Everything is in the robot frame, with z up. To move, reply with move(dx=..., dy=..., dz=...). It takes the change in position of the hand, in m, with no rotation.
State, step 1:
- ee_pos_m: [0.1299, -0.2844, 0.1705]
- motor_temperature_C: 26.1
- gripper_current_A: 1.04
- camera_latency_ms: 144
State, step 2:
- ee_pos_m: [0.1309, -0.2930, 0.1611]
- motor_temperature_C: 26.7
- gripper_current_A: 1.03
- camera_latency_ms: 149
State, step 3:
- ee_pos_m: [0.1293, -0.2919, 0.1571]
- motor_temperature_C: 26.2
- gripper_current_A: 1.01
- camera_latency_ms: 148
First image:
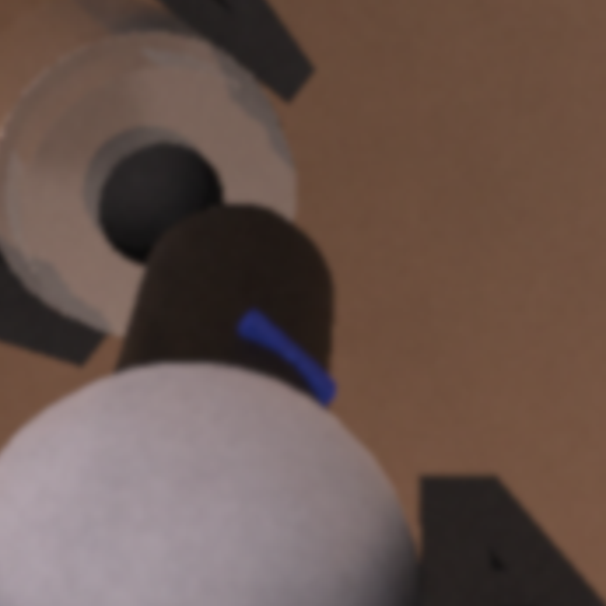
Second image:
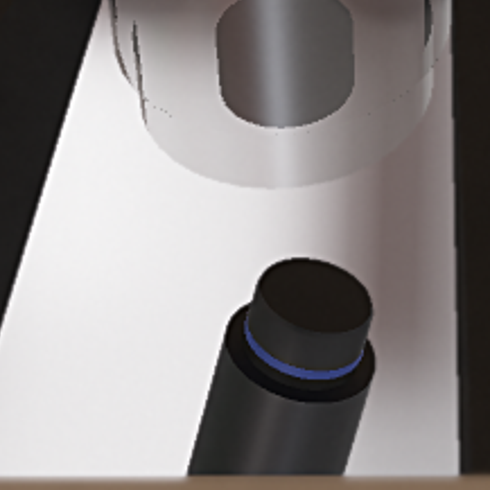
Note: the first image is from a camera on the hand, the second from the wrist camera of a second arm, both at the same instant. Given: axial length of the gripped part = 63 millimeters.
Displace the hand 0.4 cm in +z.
move(dx=0.0000, dy=0.0000, dz=0.0040)
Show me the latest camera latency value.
148 ms
